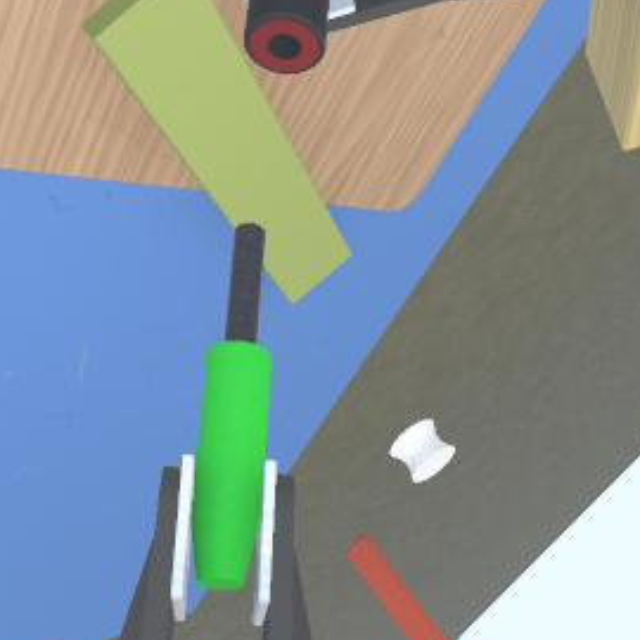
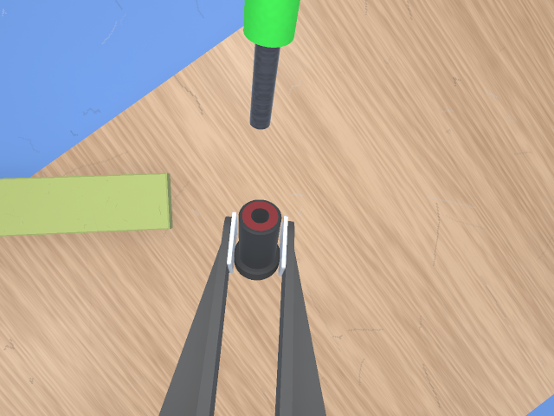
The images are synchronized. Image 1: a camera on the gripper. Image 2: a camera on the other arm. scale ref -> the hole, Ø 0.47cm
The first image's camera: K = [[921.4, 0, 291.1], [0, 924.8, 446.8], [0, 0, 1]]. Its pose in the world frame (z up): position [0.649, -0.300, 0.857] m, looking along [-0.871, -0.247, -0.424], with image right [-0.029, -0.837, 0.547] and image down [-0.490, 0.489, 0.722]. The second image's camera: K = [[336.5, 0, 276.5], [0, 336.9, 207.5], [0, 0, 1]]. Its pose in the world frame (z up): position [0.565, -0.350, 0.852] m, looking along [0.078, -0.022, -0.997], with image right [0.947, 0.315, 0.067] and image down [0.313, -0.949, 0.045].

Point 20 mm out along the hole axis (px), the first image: (271, 173)
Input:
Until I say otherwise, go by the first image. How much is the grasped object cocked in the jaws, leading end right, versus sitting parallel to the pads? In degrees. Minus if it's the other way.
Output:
0.9
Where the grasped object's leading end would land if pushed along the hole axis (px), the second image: (255, 207)
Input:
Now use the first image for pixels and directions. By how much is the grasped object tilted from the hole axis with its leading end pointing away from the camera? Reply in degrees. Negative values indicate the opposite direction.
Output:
2.5
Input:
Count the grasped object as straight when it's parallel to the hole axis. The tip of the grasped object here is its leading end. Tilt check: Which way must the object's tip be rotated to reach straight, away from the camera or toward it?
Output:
The tip must be rotated 2.5° toward the camera.
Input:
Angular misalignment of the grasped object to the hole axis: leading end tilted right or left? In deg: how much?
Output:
Left, 1.1 degrees
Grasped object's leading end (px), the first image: (250, 228)
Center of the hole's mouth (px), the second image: (260, 215)
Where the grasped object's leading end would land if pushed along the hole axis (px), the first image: (268, 56)
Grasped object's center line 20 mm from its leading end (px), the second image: (270, 19)
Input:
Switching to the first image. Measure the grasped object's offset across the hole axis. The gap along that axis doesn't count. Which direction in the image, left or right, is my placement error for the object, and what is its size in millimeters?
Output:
Left, 2 mm
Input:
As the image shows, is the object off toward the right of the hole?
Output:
No
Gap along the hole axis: 27 mm
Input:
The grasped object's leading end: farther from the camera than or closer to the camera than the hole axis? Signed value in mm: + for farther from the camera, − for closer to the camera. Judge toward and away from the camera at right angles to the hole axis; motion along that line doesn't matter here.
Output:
2
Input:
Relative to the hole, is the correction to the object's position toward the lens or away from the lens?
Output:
Toward the lens
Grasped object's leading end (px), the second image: (259, 124)
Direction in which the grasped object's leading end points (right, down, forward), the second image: [-0.12, 0.56, 0.82]
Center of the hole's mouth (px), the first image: (284, 46)
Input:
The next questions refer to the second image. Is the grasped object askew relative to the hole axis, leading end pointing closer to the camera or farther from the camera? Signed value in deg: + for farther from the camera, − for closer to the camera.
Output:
1.9
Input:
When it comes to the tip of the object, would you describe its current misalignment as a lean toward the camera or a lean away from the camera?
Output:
Away
